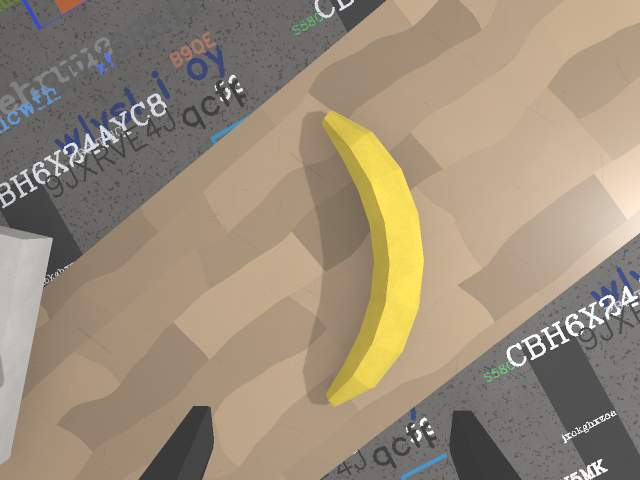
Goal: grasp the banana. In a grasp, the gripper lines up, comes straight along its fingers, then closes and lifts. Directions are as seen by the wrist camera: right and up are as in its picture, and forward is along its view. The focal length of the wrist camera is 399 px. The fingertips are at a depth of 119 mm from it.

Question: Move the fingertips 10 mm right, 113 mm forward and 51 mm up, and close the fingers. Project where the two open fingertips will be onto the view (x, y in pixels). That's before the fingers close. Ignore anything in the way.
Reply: [281, 247] and [403, 247]

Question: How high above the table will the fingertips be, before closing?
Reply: 14 mm

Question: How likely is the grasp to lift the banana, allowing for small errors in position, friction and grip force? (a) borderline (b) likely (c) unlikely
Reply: c
